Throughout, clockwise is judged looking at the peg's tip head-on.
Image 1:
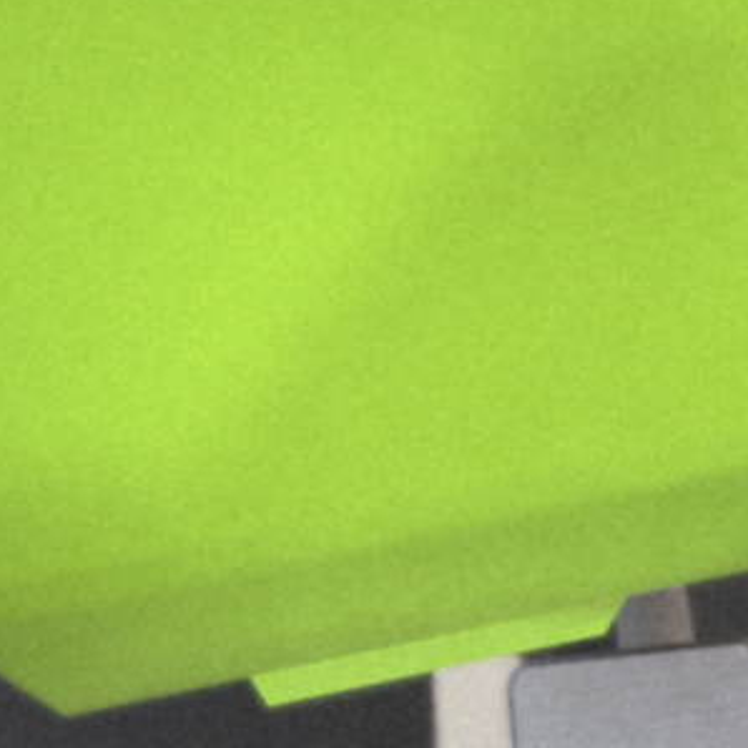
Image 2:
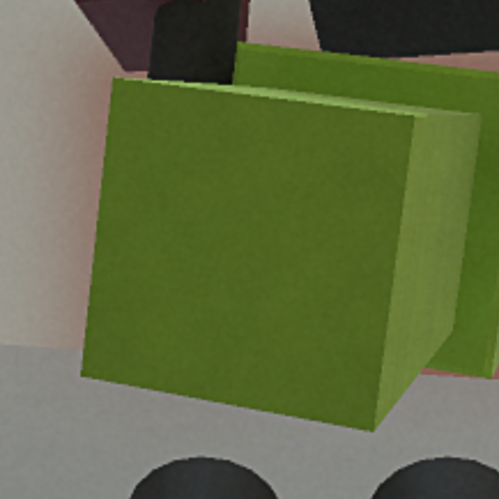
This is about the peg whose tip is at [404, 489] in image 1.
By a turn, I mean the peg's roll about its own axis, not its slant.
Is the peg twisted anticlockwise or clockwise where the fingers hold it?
clockwise
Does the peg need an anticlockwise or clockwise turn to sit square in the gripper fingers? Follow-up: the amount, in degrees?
11° anticlockwise
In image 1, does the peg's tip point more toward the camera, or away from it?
away
